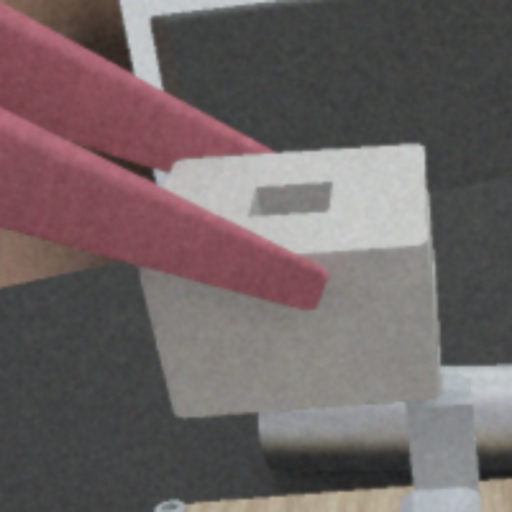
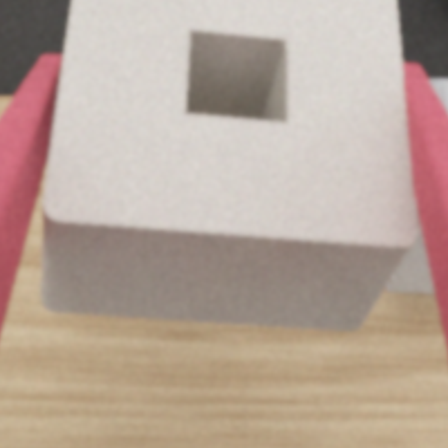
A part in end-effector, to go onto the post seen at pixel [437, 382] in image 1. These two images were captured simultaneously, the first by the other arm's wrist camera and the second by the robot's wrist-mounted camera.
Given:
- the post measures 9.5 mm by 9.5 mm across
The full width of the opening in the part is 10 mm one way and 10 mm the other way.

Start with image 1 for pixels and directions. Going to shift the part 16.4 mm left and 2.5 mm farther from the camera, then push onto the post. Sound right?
No. That move goes the wrong way. Swing the part's top 7.5 degrees farther from the camera, pivoting on its lower end. Shift the part 16.4 mm right and 2.5 mm farther from the camera. Then push it straight on.
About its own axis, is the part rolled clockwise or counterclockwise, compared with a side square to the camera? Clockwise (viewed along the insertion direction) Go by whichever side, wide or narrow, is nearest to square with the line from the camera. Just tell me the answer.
Clockwise
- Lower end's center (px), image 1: x=315, y=346
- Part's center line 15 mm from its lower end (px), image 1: x=298, y=243
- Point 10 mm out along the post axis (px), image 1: x=431, y=315
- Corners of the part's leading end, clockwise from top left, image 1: x=206, y=299, x=436, y=283, x=442, y=400, x=172, y=420
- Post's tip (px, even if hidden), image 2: x=185, y=95
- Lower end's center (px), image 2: x=210, y=177
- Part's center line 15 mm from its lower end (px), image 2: x=229, y=107
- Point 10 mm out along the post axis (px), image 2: x=184, y=50
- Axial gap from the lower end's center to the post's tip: 8.2 mm
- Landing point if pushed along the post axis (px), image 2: x=210, y=210
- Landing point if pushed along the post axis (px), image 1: x=323, y=401
